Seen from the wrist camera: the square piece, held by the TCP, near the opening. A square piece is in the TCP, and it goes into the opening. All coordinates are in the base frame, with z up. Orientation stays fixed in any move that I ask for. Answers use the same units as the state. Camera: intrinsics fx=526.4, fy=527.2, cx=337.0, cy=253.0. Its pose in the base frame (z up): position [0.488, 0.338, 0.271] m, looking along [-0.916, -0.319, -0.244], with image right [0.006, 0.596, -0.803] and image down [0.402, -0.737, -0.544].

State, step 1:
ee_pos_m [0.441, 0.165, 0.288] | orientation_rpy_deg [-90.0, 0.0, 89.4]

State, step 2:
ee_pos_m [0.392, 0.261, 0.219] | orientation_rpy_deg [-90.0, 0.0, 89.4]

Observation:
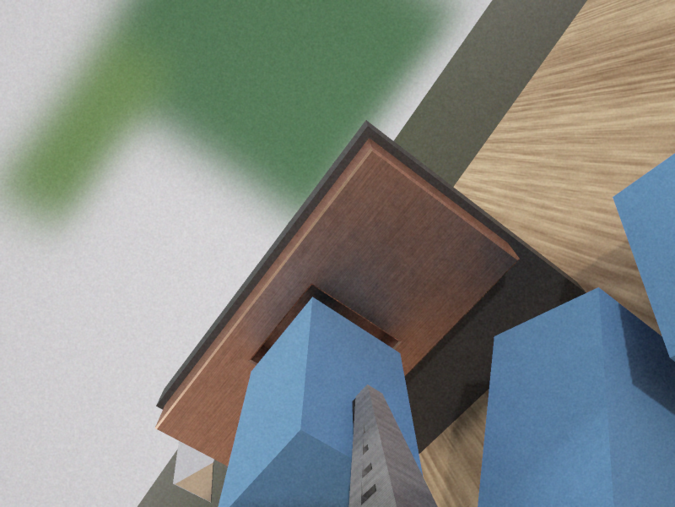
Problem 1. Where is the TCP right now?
[0.392, 0.261, 0.219]

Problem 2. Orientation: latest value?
[-90.0, 0.0, 89.4]

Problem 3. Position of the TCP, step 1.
[0.441, 0.165, 0.288]
